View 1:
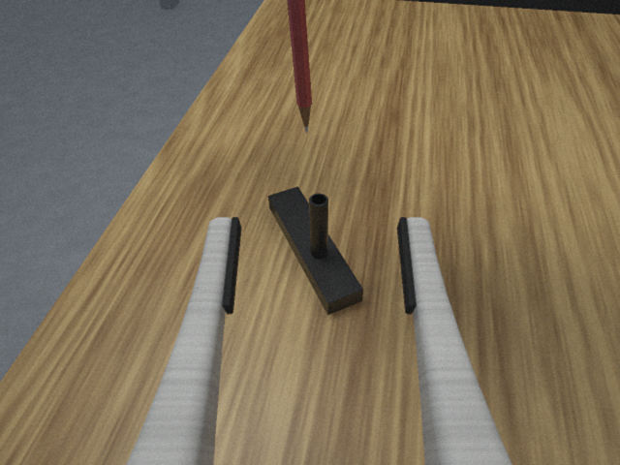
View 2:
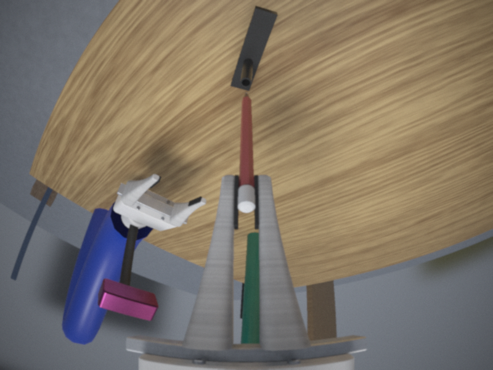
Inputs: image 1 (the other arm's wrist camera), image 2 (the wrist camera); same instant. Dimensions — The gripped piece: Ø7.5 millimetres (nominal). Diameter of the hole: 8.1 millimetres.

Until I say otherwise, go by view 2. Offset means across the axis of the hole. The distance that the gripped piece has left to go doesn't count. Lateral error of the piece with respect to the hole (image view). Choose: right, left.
Right
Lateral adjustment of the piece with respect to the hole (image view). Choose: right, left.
Left
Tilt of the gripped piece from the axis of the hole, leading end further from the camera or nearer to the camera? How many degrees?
further, 8°
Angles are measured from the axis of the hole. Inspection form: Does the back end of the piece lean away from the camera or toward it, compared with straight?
The back end leans 8° toward the camera.
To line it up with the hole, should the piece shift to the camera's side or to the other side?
the other side
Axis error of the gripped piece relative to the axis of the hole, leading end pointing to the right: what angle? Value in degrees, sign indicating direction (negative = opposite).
-2
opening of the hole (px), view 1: [318, 199]
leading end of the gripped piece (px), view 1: [306, 132]
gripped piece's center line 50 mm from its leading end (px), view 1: [298, 27]
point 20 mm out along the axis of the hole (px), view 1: [318, 171]
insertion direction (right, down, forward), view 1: [0.01, 0.66, 0.75]
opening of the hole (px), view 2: [245, 82]
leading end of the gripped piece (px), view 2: [246, 92]
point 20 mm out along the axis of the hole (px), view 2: [244, 93]
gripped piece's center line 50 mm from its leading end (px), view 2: [246, 123]
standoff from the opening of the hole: 37 mm
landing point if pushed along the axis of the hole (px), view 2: [248, 72]
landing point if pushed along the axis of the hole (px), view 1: [308, 186]
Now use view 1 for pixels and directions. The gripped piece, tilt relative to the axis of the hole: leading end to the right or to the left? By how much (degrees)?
right, 3°
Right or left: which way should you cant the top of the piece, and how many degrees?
Right, 3 degrees
